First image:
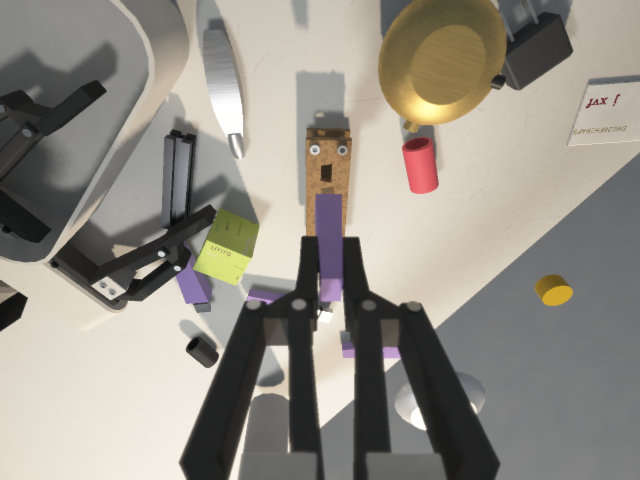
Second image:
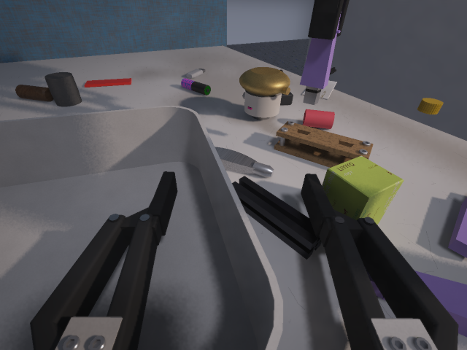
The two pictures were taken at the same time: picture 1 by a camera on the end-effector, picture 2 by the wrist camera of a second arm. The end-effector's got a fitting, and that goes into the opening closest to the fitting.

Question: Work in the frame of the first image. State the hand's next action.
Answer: It's lined up and straight, so guide it straight in.

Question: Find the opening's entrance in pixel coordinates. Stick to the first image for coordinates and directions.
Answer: [326, 173]

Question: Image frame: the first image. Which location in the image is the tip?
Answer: [327, 195]

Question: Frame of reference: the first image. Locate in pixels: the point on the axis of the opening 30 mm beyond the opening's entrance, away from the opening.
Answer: [327, 197]

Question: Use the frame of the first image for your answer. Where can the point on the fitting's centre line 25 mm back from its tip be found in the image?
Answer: [328, 220]

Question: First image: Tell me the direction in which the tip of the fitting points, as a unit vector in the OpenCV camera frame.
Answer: [0.00, -0.59, 0.81]

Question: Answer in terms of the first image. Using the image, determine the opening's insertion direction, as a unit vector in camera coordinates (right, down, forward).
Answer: [0.00, -0.59, 0.81]

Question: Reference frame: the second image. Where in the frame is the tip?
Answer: [309, 102]

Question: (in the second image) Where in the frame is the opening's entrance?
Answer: [303, 132]

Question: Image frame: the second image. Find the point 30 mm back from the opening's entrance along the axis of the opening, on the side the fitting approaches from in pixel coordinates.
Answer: [310, 100]

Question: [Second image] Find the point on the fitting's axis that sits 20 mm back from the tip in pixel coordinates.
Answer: [315, 78]

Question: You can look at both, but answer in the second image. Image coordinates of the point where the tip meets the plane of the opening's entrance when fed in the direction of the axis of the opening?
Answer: [303, 132]

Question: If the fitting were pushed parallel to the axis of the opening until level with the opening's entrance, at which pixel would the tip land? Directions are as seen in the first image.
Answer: [326, 173]
